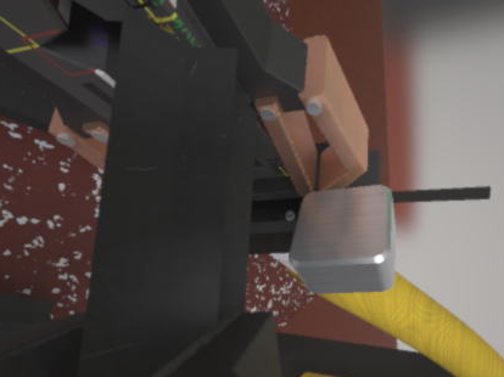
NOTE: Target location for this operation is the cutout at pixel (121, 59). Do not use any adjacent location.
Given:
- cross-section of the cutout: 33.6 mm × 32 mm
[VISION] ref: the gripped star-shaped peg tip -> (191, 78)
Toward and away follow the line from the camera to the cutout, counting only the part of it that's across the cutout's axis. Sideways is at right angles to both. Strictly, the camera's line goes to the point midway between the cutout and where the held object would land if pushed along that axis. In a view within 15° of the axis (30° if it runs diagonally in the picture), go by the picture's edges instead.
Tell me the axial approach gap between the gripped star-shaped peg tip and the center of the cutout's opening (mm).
4.6 mm
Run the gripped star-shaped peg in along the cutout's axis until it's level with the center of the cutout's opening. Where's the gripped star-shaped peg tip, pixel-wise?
(193, 61)
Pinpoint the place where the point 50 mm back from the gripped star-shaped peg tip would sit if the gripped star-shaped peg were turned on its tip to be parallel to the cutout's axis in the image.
(176, 268)
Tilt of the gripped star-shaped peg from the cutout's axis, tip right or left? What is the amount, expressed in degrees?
right, 1°
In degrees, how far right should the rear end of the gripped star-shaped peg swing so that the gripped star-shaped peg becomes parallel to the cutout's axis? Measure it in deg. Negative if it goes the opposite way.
1
